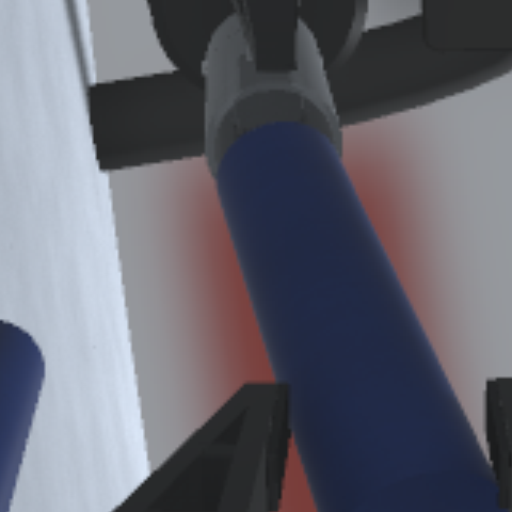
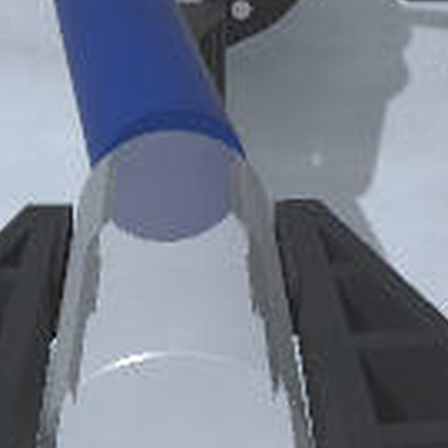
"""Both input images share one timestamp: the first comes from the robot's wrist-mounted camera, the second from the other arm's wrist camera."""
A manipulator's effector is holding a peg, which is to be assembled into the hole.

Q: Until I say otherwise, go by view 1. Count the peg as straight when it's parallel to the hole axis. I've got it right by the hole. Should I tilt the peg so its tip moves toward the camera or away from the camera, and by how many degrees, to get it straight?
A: Tip away from the camera, 10°

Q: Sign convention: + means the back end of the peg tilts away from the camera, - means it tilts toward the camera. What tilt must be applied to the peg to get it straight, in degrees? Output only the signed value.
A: -10

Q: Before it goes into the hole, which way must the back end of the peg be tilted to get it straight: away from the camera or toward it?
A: The back end must be tilted 10° toward the camera.

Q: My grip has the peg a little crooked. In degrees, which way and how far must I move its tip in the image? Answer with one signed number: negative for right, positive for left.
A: -7°

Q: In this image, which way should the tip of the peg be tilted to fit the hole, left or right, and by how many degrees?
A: Right, 7 degrees

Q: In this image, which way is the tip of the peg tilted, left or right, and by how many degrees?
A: Left, 7 degrees
